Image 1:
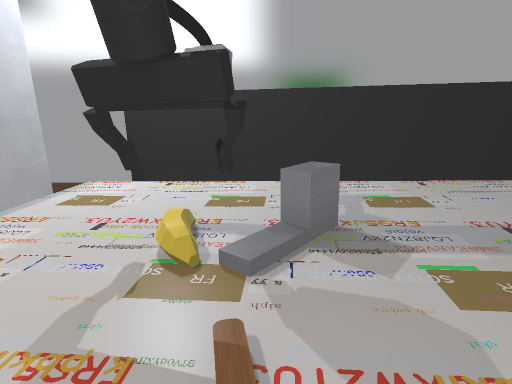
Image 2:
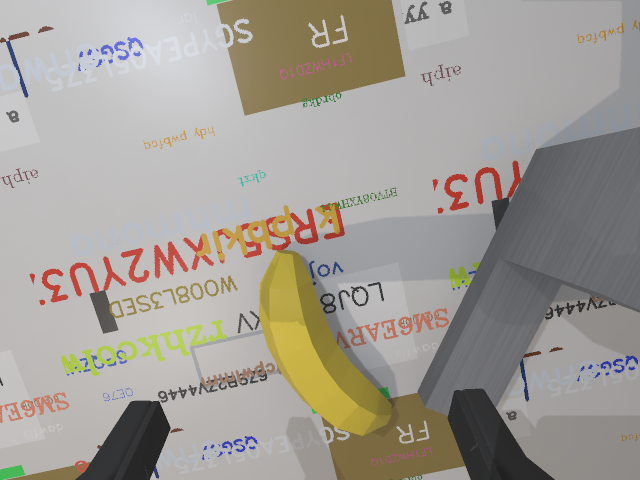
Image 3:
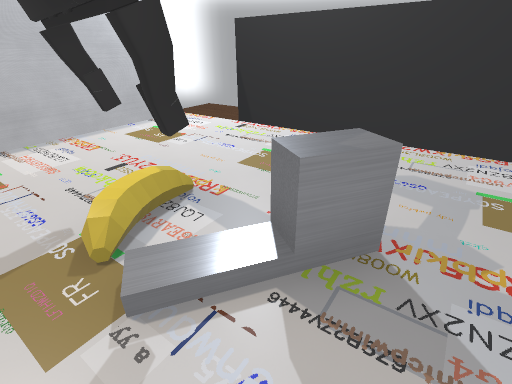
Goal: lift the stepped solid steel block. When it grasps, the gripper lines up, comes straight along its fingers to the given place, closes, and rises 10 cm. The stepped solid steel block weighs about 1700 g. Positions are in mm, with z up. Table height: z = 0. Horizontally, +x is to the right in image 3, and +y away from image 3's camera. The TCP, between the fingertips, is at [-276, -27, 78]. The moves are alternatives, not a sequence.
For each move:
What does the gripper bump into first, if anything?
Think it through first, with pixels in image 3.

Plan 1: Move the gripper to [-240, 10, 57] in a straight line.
Path of the gripper's tip: [138, 116] to [198, 130]
Height above the table: 78 mm to 57 mm
Nothing is in the way.
Answer: Nothing

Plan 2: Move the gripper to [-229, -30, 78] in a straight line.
Path of the gripper's tip: [138, 116] to [200, 116]
Height above the table: 78 mm to 78 mm
Nothing is in the way.
Answer: Nothing
